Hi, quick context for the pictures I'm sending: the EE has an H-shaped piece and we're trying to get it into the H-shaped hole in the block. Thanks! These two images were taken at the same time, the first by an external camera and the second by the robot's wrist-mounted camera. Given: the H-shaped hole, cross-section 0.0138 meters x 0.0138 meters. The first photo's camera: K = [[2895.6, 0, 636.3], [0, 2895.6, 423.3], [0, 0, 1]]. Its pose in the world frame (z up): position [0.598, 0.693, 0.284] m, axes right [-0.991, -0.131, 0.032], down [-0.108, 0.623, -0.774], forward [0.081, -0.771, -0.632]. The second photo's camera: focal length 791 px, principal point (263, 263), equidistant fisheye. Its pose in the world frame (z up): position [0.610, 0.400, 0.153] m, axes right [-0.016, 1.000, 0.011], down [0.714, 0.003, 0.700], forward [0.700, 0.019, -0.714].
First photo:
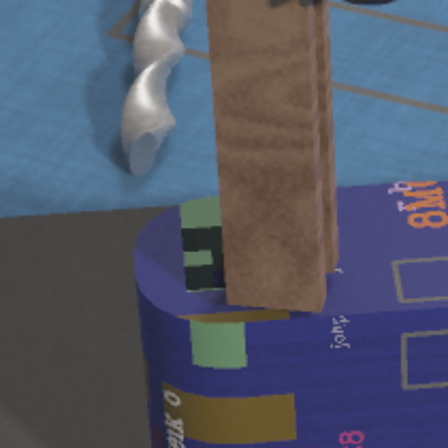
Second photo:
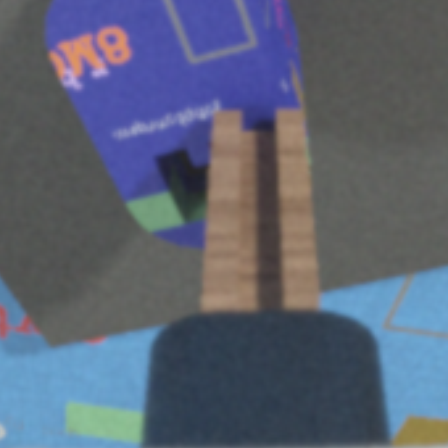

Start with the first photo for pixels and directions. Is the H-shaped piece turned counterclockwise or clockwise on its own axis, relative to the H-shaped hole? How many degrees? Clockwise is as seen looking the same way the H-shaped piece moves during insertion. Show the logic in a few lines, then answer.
Across its tip, its midline runs from (237, 276) to (330, 284)
Matched to the H-shaped hole, that would run from (236, 284) to (330, 276)
So it's rolled about 16° clockwise
Answer: 16° clockwise
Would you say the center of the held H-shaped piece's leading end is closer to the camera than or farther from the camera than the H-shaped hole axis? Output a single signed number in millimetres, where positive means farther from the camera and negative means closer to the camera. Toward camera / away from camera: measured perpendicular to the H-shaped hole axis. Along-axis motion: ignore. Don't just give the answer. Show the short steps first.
The first photo: tip at (283, 280), H-shaped hole at (236, 255)
The second photo: tip at (259, 145), H-shaped hole at (211, 180)
Let g be the gap along the axis, d the offset away from the first photo's camera, and s the offset to the right in the first photo
s ≈ 5.8 mm
In the first photo it looks -3.6 mm out along the axis: 0.81 g + 0.58 d - 0.01 s = -3.6
In the second photo it looks 6.3 mm across the axis (right is positive): -0.94 d - 0.34 s = 6.3
Solving: g = 1.9 mm, d = -8.8 mm
Answer: -8.8
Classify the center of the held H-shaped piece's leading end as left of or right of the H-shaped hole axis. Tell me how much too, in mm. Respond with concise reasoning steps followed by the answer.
Tip at (283, 280), H-shaped hole at (236, 255)
Gap along the axis ≈ 2.0 mm
Pushed straight in, it lands at (284, 292)
Its miss has a component of 45.0 px right
Scale that way ≈ 7.77 px/mm
Offset = 45.0 / 7.77 = 5.8 mm
Answer: 5.8 mm right
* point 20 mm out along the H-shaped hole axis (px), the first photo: (228, 127)
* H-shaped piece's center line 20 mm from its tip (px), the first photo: (276, 150)
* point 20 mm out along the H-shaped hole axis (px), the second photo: (206, 276)
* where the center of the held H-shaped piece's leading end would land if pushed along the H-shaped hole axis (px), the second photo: (259, 137)
